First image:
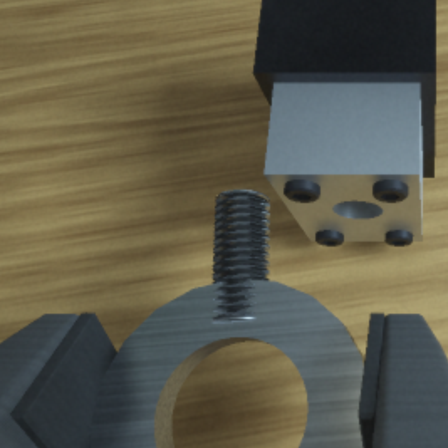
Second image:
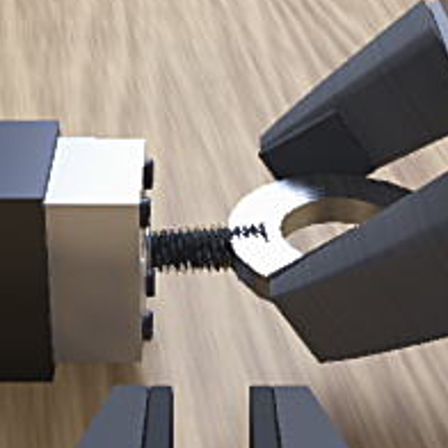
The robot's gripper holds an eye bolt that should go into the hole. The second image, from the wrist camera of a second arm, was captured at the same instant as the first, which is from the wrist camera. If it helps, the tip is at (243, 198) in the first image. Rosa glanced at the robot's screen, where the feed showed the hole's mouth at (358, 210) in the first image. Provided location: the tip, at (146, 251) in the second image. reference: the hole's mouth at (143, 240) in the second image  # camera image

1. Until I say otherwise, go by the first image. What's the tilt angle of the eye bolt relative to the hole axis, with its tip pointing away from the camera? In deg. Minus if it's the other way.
1

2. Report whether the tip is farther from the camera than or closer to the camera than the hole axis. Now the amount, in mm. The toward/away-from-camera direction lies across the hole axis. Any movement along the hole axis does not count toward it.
closer, 4.8 mm

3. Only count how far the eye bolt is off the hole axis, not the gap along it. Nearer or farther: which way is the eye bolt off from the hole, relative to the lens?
Nearer

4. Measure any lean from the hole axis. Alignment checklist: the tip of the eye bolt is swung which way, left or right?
left

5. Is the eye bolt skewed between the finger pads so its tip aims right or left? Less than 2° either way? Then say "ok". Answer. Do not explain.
left
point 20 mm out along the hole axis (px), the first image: (353, 306)
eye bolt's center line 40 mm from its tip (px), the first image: (237, 423)
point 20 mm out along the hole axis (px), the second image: (237, 240)
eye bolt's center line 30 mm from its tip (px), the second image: (298, 244)
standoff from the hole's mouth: 1.6 mm
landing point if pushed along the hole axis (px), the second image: (137, 251)
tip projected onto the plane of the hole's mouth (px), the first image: (244, 190)
